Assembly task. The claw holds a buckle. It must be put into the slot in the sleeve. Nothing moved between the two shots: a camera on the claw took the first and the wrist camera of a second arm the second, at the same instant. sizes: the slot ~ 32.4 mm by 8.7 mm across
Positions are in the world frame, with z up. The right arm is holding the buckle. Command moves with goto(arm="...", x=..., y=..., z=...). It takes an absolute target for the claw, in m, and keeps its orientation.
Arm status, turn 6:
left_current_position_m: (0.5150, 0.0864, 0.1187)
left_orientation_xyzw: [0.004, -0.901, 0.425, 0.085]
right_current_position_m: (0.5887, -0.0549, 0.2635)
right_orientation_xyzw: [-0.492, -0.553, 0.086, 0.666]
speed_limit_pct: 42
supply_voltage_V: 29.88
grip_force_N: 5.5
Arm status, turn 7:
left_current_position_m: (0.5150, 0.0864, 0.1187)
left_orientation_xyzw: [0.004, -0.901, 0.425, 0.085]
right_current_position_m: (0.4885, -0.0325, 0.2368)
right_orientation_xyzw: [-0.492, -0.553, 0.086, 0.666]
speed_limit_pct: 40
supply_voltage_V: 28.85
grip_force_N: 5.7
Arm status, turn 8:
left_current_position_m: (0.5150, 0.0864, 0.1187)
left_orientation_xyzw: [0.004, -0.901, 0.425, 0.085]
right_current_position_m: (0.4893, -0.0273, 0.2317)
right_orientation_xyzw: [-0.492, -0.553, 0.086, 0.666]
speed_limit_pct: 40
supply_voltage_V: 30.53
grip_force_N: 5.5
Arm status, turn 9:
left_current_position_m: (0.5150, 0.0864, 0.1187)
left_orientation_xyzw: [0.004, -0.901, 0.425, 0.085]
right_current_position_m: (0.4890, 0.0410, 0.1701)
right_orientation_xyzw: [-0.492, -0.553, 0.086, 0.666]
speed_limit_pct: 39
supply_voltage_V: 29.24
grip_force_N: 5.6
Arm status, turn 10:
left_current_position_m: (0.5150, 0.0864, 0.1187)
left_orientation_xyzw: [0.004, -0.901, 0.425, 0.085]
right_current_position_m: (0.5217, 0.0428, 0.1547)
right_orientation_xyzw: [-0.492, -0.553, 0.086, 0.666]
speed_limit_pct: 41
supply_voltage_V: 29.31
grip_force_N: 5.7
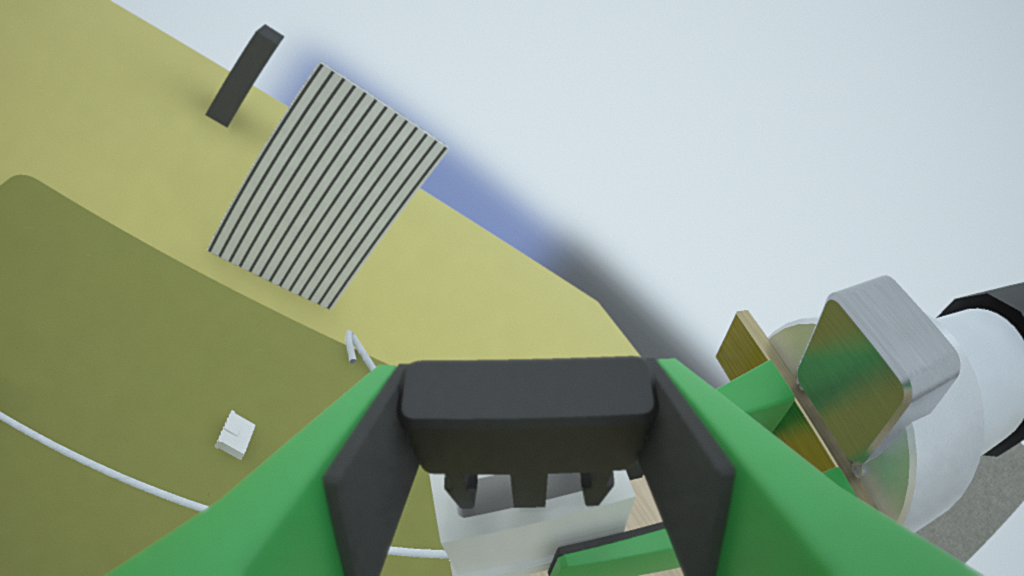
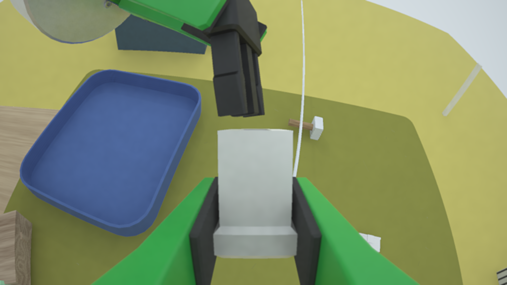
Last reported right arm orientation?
[-0.492, -0.553, 0.086, 0.666]
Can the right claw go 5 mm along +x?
goto(arm="right", x=0.5267, y=0.0428, z=0.1547)
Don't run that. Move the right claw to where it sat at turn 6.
goto(arm="right", x=0.5887, y=-0.0549, z=0.2635)
